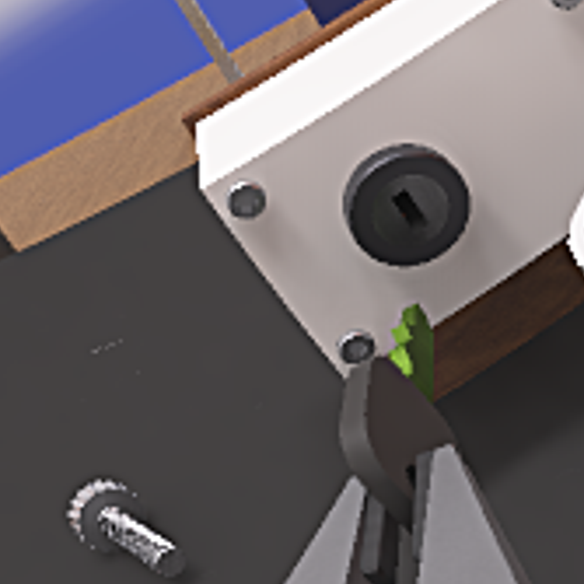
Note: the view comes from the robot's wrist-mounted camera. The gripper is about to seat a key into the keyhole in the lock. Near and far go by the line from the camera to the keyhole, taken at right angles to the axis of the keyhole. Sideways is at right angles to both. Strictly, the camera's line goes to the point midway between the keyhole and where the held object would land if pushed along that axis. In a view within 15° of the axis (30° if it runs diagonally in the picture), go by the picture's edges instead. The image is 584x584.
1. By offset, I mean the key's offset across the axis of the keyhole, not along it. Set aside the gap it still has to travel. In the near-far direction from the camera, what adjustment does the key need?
Move it nearer the camera.

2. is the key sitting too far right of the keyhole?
no

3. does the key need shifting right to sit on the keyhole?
yes

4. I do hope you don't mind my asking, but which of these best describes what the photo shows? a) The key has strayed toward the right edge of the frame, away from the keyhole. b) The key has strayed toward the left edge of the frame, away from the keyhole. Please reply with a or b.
b

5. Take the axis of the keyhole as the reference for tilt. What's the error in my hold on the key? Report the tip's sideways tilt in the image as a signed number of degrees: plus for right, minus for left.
17°
